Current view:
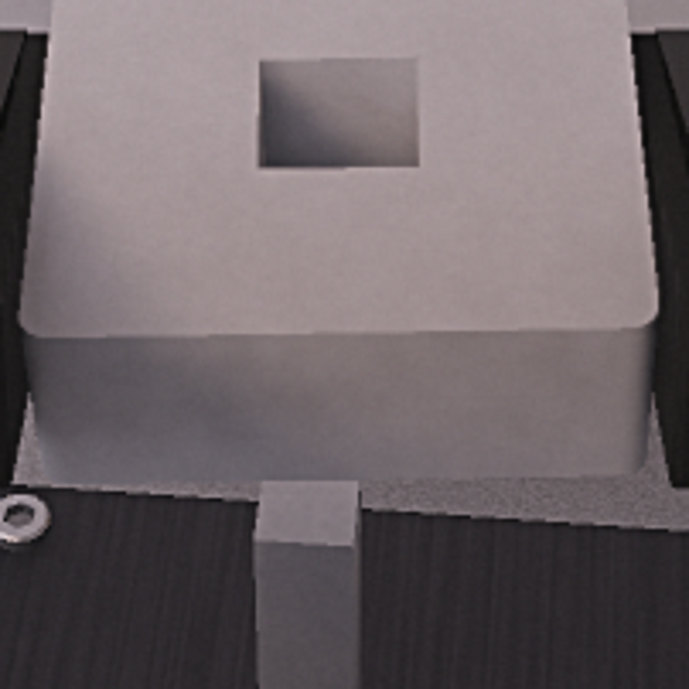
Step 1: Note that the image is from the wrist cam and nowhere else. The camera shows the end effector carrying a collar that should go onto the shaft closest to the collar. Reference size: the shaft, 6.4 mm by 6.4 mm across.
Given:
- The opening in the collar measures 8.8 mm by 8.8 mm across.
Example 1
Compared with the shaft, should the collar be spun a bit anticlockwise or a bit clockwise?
clockwise
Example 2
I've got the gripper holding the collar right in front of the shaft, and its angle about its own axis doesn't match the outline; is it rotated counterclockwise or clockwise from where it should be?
It's rotated 5° counterclockwise from where it should be.
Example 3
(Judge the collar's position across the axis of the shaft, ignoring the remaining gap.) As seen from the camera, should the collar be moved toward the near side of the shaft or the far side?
far
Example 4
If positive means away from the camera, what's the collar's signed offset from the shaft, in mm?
-3.7 mm
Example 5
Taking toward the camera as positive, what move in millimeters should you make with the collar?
-3.7 mm
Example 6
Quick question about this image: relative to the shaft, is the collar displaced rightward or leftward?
It's displaced rightward.
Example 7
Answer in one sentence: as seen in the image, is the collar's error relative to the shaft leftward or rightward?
Its error is rightward.
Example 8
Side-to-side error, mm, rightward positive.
2.3 mm
